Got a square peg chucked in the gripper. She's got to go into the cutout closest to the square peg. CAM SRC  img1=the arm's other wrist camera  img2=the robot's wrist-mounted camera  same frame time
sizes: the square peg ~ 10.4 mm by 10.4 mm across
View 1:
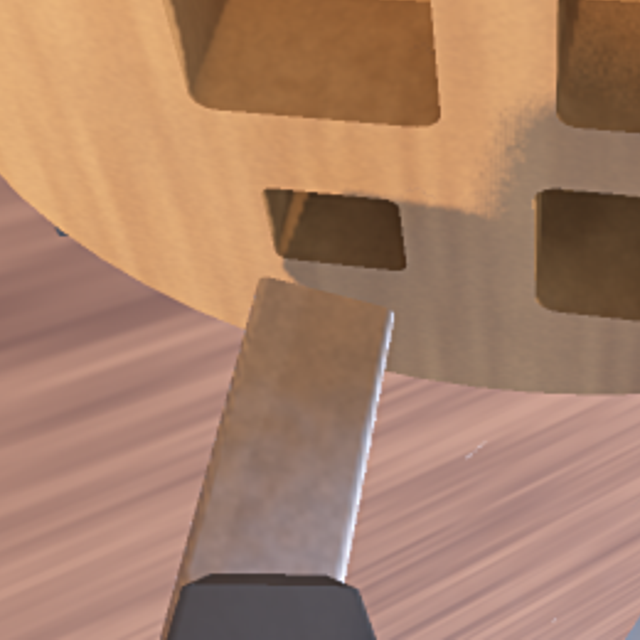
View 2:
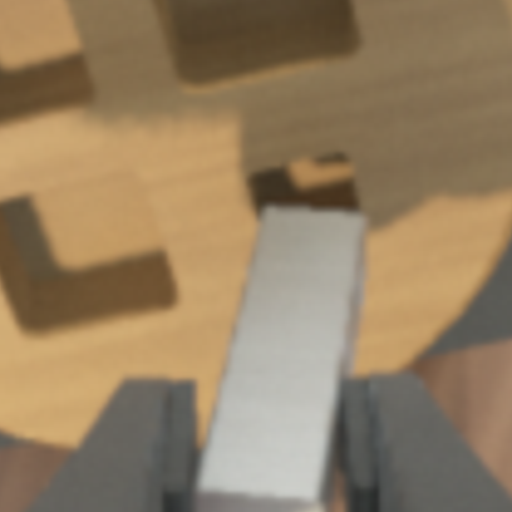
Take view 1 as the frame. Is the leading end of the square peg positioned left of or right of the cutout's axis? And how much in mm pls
0.1 mm right

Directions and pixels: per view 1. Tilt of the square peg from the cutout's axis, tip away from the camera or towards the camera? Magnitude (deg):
11.5° away

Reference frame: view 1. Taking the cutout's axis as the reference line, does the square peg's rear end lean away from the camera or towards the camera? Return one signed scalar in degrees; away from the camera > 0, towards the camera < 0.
-11.5

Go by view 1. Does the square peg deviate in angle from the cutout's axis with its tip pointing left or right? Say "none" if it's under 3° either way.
none

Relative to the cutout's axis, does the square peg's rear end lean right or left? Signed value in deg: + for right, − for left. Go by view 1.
-2.4

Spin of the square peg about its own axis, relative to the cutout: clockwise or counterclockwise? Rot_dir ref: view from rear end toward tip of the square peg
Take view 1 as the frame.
clockwise

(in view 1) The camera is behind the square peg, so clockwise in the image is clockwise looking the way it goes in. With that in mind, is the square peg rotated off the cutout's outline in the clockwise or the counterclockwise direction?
It's rotated off in the clockwise direction.
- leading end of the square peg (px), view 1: (317, 334)
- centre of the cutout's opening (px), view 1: (335, 230)
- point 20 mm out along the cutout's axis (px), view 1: (291, 473)
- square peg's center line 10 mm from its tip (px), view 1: (291, 446)
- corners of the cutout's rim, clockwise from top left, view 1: (259, 186), (398, 200), (407, 272), (276, 258)
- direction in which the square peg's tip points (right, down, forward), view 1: [0.24, -0.59, 0.77]
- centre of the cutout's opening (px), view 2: (306, 206)
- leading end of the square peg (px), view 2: (314, 253)
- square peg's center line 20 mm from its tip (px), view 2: (287, 387)
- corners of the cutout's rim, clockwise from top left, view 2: (243, 174), (347, 151), (367, 237), (267, 259)
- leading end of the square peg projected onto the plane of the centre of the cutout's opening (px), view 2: (306, 205)
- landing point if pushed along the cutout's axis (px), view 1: (336, 230)

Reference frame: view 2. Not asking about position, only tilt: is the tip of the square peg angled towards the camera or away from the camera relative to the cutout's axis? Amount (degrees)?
1.2° towards
